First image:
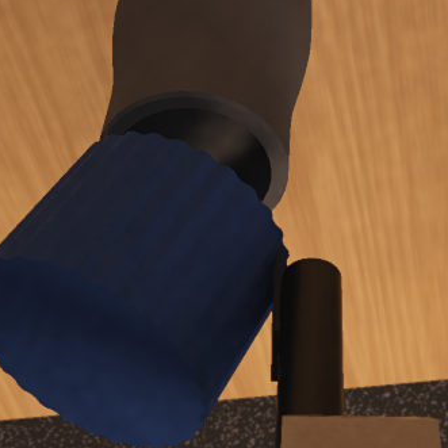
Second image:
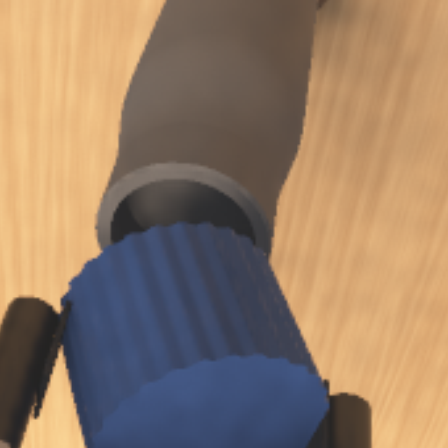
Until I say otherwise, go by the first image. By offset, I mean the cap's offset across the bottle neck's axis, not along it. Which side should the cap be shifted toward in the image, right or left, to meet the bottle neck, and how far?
Right, 0.6 mm
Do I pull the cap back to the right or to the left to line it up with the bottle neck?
right
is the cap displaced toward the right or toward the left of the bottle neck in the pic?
toward the left
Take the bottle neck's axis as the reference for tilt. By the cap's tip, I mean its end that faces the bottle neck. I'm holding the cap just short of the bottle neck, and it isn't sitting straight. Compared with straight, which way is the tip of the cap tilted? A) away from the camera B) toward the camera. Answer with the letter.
B
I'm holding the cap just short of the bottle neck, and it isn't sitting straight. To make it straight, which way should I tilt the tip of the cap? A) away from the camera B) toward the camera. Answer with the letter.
A
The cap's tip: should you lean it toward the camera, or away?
away
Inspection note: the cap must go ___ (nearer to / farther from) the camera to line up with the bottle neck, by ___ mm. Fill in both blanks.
Farther from, 1.7 mm
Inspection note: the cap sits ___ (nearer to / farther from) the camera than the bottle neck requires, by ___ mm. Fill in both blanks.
Nearer to, 1.7 mm
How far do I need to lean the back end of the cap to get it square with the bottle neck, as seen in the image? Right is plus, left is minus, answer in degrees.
22°
